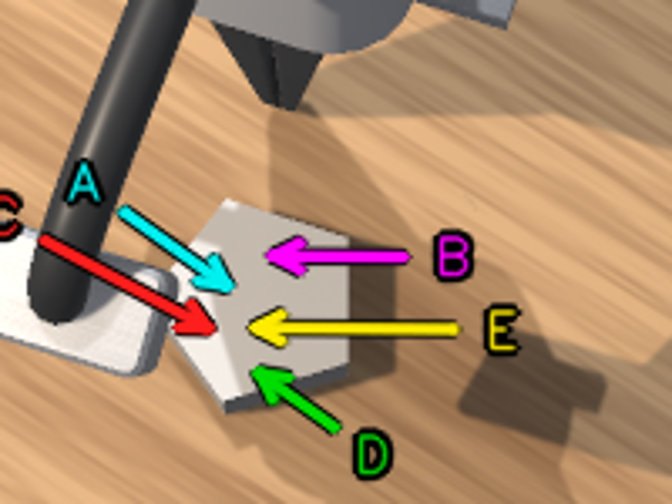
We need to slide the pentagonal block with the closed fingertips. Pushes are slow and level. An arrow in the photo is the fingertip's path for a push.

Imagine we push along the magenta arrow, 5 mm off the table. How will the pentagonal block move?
It slides, and turns counterclockwise by about 30° (seen from above).
